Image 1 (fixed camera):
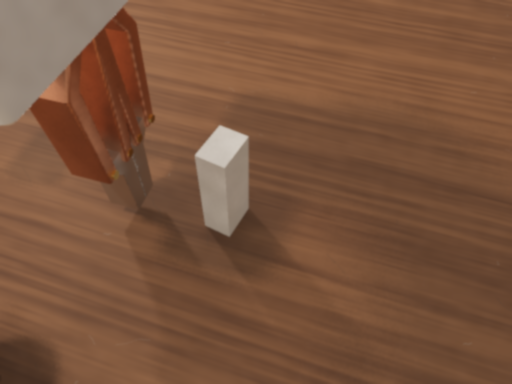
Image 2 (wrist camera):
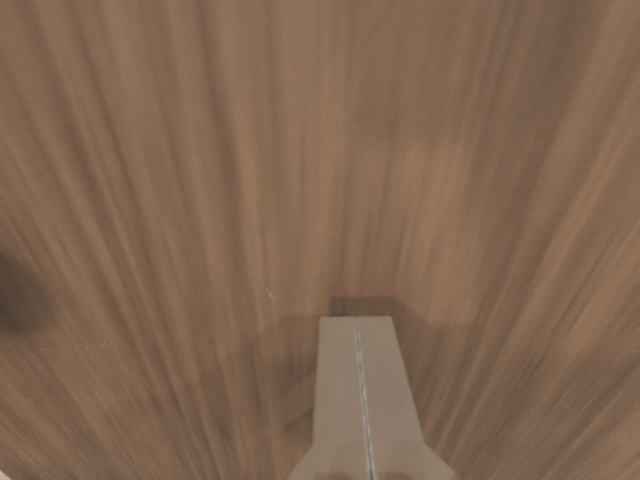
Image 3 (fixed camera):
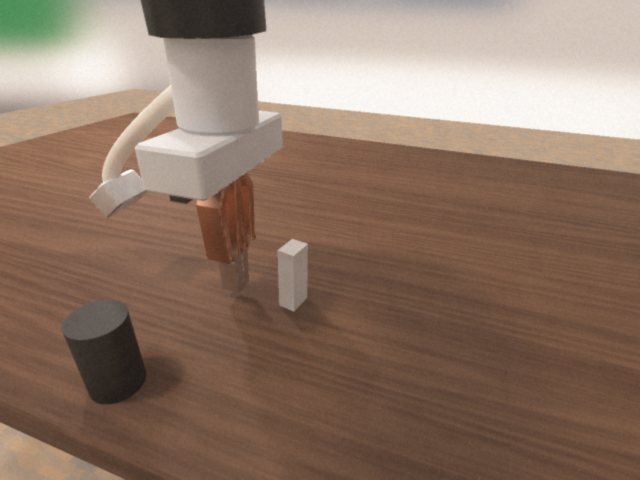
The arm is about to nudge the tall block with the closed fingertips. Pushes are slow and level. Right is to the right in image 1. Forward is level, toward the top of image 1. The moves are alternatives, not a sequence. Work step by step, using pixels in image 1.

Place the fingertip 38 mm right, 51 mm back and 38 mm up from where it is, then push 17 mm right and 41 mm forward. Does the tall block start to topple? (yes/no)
Center of mass: [224, 184]
Path: [179, 232] to [222, 162]
The push is 49 mm up, and the edge of the base is 12 mm past the center of mass.
Tipping takes table friction over about 0.2, and most tables have more.
Answer: yes

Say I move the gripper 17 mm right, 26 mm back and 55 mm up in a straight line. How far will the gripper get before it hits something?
Path of the gripper's tip: [132, 193] to [134, 165]
Height above the table: 11 mm to 65 mm
Nothing is in the way.
Answer: All the way
